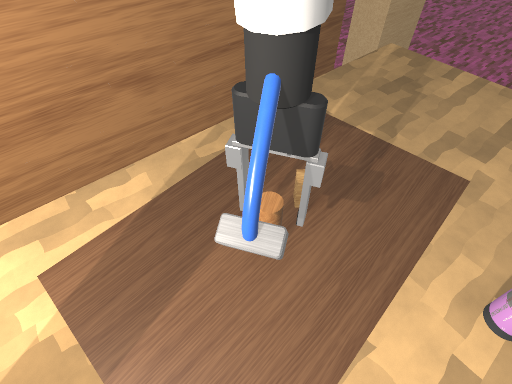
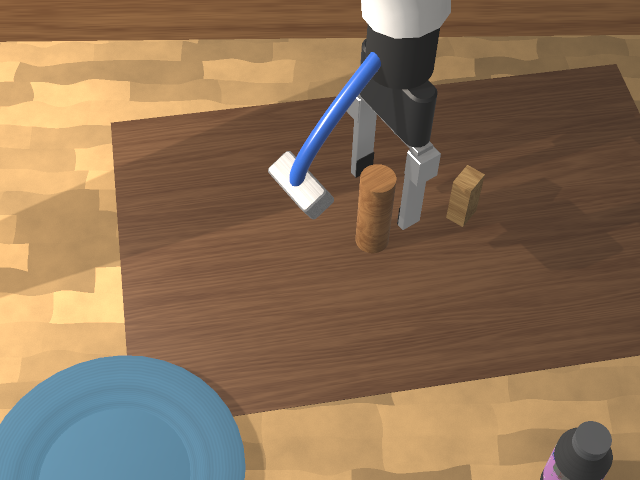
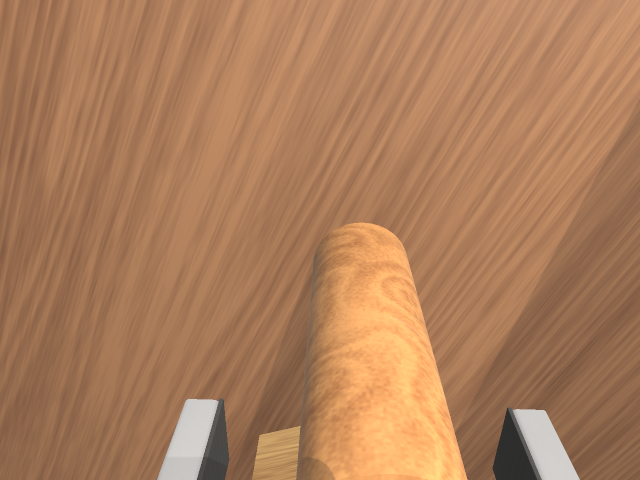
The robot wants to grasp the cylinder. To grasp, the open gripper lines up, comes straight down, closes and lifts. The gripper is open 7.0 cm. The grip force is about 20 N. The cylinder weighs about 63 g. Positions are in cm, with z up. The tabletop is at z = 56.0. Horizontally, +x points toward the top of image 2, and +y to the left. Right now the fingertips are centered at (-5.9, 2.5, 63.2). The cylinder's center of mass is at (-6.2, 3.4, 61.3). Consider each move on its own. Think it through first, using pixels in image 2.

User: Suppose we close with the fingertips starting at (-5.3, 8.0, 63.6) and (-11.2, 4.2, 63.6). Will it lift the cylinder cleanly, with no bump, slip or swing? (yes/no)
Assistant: Open fingertips: (330, 188) and (369, 236)
Their height above the table: 7.6 cm
Way in: clear.
Between the pads: nothing. They close 0.5 cm to the side of it.
Answer: no

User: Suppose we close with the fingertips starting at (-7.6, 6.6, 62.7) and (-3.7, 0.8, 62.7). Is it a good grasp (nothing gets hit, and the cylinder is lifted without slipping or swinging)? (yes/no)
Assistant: Open fingertips: (344, 212) and (399, 182)
Their height above the table: 6.7 cm
Way in: clear.
The fingers overlap it by 3.8 cm from their tips.
Width at the pads: 3.4 cm
Once gripped, the pads press on it head-on.
Weight: about 63 g
Center of mass: (375, 210), 0.8 cm horizontally from the middle of where it's gripped
The pads can hold that.
Answer: yes

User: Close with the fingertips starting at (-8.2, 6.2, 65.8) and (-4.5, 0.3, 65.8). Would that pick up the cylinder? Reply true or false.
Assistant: Open fingertips: (349, 197) and (408, 169)
Their height above the table: 9.8 cm
Way in: clear.
The fingers overlap it by 0.7 cm from their tips.
Width at the pads: 3.4 cm
Once gripped, the pads press on it head-on.
Weight: about 63 g
Center of mass: (375, 210), 0.2 cm horizontally from the middle of where it's gripped
The pads can hold that.
Answer: true

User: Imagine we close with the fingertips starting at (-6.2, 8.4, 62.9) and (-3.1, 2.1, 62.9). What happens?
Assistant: Open fingertips: (326, 199) and (387, 176)
Their height above the table: 6.9 cm
Way in: clear.
The fingers overlap it by 3.6 cm from their tips.
They meet a corner or a slope.
That's too steep for friction to hold.
Answer: It slips out as the fingers close.

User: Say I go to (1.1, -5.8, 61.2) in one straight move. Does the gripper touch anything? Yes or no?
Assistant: Path of the gripper's tip: (384, 196) to (458, 156)
Height above the table: 7.2 cm to 5.2 cm
After 7.0 cm, a finger hits the tall wooden block at (461, 185).
Answer: Yes

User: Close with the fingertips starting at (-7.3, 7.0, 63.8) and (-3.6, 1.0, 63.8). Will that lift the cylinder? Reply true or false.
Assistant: Open fingertips: (340, 203) and (398, 175)
Their height above the table: 7.8 cm
Way in: clear.
The fingers overlap it by 2.7 cm from their tips.
Width at the pads: 3.4 cm
Once gripped, the pads press on it head-on.
Weight: about 63 g
Center of mass: (375, 210), 1.0 cm horizontally from the middle of where it's gripped
The pads can hold that.
Answer: true
